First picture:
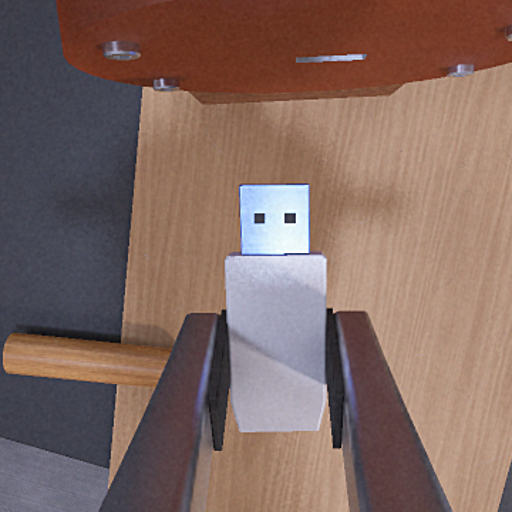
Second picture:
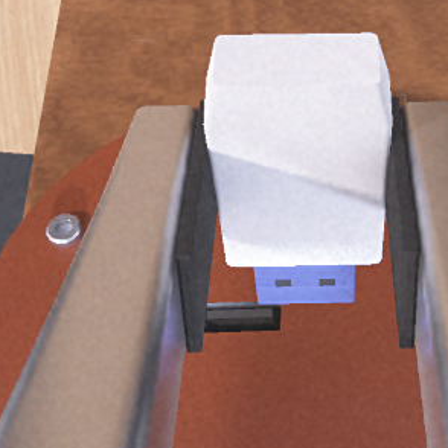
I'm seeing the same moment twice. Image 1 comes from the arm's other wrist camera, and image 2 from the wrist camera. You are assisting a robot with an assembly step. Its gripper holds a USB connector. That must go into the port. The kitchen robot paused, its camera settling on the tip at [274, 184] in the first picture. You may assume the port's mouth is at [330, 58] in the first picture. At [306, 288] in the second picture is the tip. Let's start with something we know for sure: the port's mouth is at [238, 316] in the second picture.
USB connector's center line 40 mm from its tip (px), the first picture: [278, 401]
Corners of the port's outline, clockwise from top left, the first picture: [295, 57], [367, 54], [363, 59], [295, 62]
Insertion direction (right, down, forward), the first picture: [-0.05, -0.97, -0.25]
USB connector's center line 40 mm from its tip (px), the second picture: [297, 92]
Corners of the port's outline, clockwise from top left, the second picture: [197, 303], [280, 300], [280, 330], [195, 333]
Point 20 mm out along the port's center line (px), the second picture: [221, 248]
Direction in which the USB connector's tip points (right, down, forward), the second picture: [-0.01, 0.58, 0.82]
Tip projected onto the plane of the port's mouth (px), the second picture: [314, 356]
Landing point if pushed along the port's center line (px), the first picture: [267, 53]
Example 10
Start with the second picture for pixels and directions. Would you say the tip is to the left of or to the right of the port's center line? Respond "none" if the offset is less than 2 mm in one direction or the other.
Right
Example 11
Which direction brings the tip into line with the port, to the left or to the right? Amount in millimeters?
Left, 9.6 mm
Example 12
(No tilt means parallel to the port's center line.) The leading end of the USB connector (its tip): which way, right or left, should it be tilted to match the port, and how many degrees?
Right, 2°
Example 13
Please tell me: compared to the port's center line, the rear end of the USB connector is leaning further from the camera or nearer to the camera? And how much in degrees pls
Nearer, 1°
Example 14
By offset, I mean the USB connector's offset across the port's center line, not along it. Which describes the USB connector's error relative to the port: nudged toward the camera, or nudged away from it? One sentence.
It's nudged toward the camera.
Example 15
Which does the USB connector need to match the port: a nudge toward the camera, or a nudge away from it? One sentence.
It needs a nudge away from the camera.
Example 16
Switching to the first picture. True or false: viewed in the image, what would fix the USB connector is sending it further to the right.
True
